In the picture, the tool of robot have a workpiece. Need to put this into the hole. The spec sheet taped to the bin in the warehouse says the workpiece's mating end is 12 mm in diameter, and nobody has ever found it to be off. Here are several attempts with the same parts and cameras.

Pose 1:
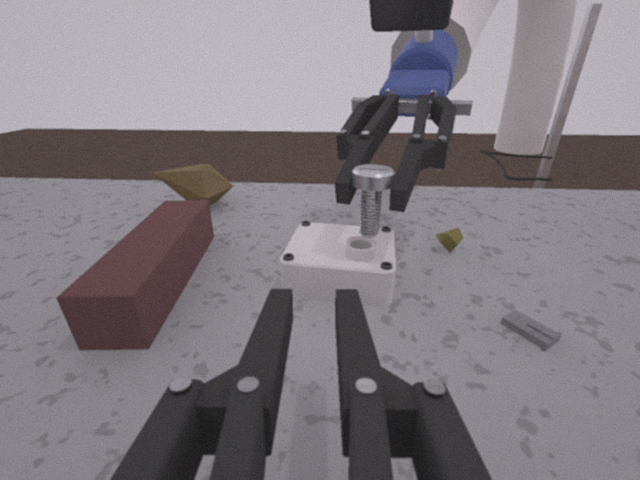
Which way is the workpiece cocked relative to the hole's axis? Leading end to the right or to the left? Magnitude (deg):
0.0°
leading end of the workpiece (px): (368, 233)

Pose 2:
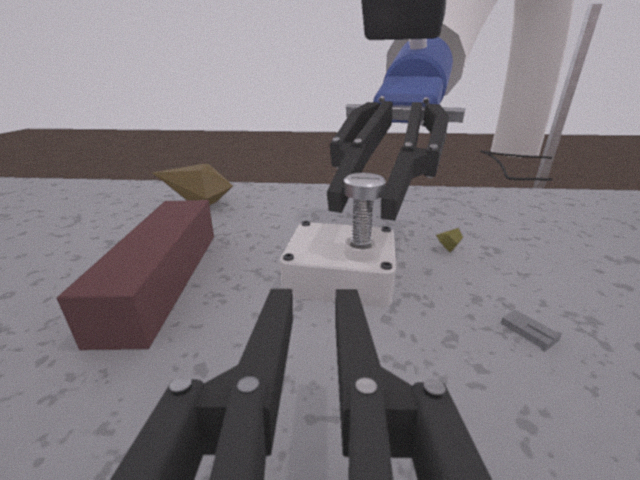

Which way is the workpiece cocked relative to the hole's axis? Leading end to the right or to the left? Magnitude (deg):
0.0°
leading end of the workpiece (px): (360, 241)

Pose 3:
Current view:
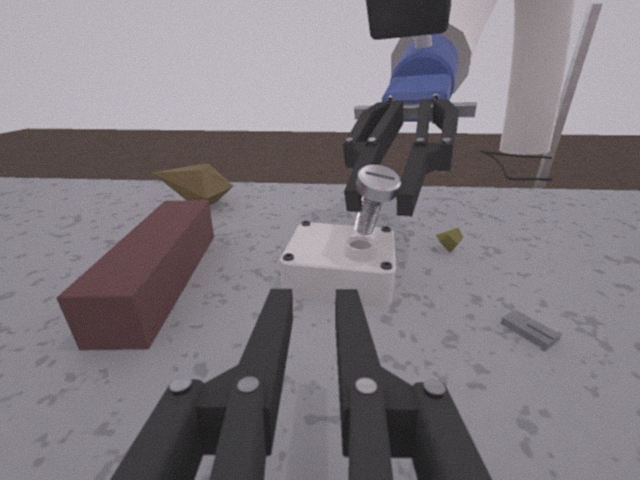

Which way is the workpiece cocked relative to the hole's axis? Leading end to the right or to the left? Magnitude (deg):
9.9° left
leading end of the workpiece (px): (363, 229)

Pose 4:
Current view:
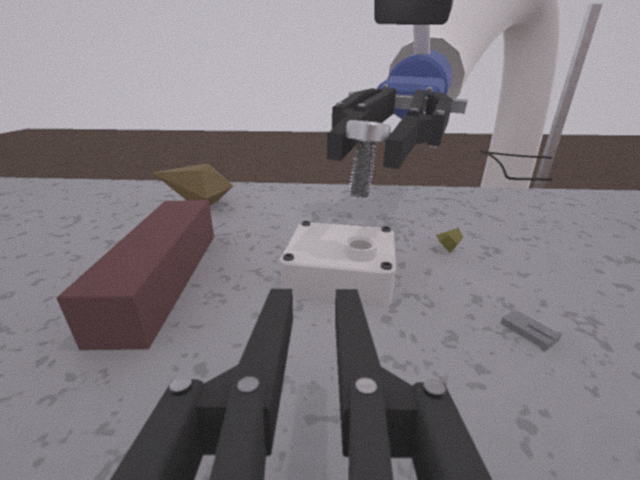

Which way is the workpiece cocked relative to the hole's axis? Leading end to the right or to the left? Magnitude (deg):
4.9° left
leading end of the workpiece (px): (358, 197)

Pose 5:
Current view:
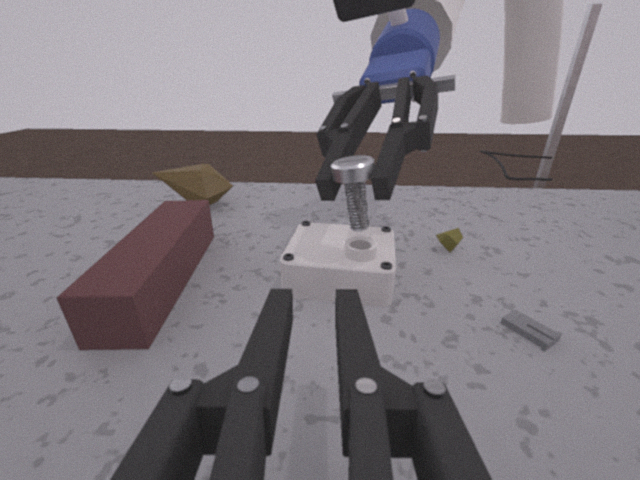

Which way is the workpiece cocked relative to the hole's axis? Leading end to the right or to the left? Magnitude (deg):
8.8° right
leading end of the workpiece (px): (359, 227)

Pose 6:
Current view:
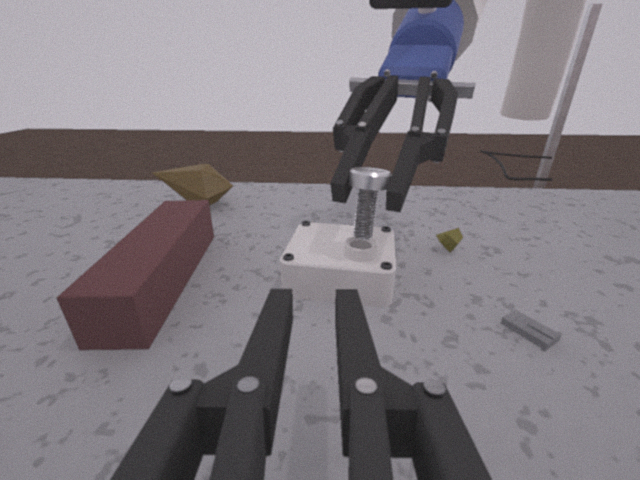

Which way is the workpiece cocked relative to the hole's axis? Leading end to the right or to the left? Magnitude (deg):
3.5° left
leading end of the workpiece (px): (362, 236)

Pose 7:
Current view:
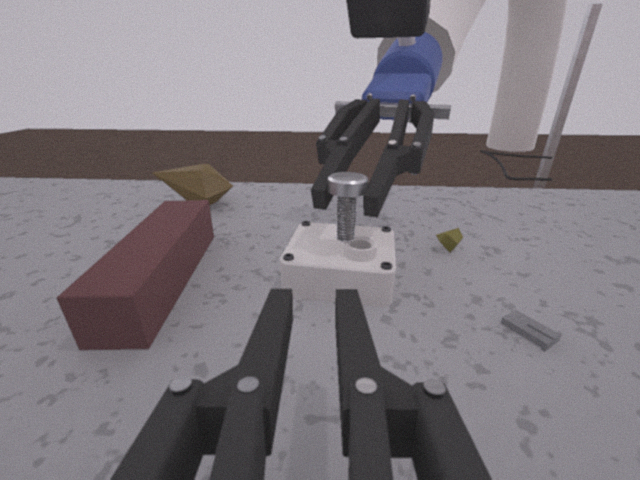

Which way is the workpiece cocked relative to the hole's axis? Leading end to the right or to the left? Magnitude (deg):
0.4° left
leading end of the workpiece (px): (345, 238)

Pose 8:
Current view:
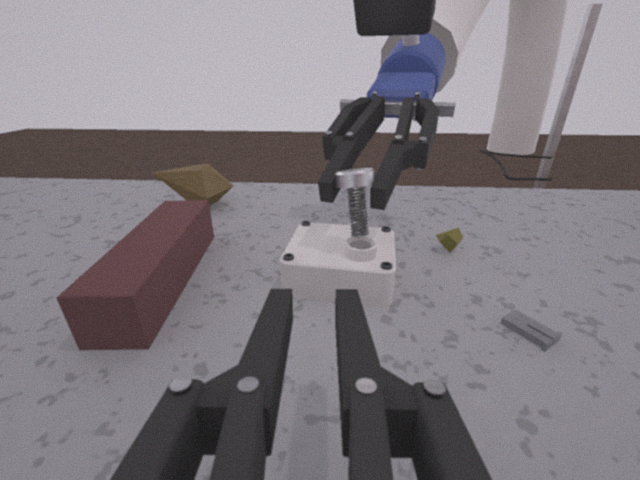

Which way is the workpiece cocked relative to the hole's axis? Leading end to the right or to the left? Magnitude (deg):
7.8° right
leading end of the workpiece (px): (359, 235)
